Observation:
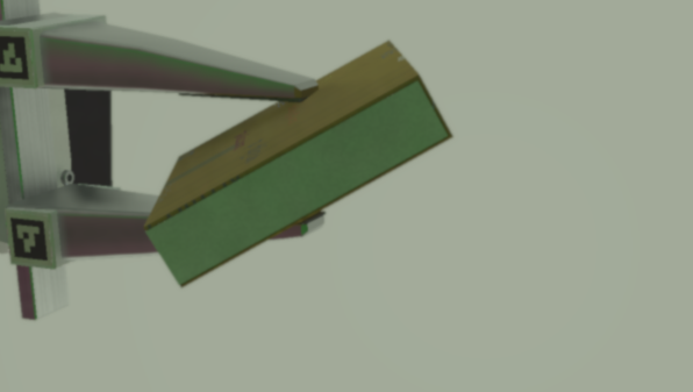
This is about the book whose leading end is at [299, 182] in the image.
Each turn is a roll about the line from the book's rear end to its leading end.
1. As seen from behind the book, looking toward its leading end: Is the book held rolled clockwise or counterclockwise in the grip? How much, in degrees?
clockwise, 27.1°
